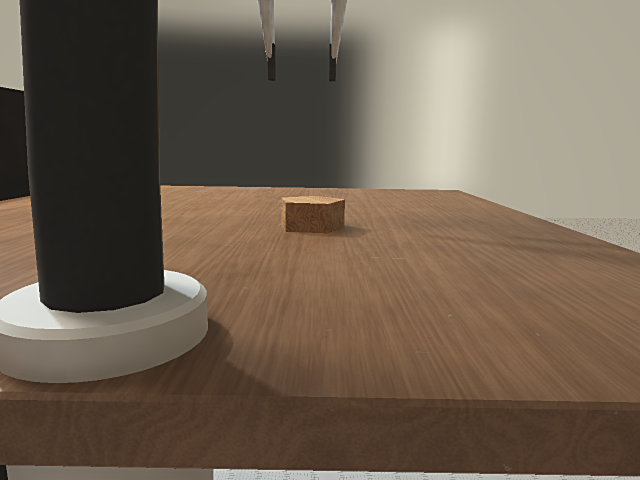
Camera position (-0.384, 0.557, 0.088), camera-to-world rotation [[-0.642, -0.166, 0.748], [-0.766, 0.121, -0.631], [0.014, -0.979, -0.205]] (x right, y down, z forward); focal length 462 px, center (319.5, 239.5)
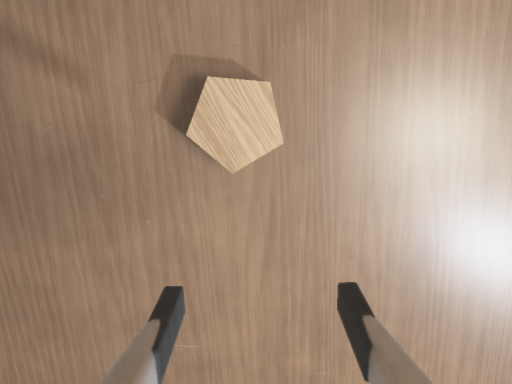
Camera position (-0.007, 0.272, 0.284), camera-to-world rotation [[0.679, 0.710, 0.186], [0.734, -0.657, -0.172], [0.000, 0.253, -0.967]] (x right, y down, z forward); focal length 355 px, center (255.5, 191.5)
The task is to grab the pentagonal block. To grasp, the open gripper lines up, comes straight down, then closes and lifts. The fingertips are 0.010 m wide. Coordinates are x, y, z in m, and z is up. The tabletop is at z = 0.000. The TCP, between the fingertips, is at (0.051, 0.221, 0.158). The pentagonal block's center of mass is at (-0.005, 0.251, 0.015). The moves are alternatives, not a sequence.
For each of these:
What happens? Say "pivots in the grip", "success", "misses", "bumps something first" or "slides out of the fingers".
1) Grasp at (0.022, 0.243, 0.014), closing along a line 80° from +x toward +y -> success
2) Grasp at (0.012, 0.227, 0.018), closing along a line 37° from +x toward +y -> slides out of the fingers
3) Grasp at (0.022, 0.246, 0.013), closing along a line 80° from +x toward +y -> success
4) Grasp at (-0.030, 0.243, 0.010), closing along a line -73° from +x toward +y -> success
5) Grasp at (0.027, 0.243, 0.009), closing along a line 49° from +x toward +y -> bumps something first
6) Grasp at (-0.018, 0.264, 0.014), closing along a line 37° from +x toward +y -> success
